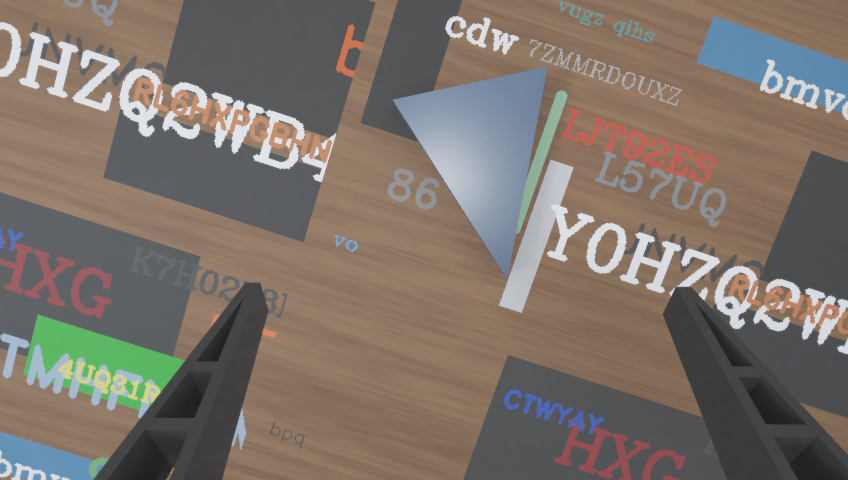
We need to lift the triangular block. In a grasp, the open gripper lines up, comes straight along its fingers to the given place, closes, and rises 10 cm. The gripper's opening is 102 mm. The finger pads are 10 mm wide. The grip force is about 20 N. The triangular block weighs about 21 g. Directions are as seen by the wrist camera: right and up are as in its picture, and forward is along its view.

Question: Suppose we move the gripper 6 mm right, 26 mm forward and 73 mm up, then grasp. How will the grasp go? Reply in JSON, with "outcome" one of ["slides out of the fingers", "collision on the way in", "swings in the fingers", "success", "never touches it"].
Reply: {"outcome": "never touches it"}

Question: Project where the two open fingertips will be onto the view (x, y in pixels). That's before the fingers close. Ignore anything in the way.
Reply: (310, 45) and (646, 47)

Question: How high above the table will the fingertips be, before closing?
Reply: 33 mm

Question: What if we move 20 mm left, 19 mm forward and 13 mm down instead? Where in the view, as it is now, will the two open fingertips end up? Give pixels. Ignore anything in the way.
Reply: (217, 332) and (569, 336)
